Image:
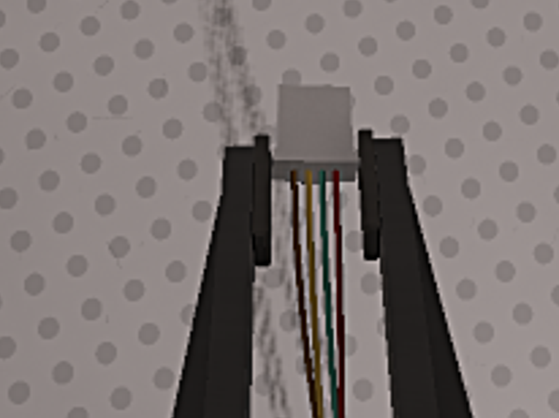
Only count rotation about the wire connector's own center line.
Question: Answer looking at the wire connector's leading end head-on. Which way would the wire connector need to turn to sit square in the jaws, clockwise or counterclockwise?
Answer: Clockwise
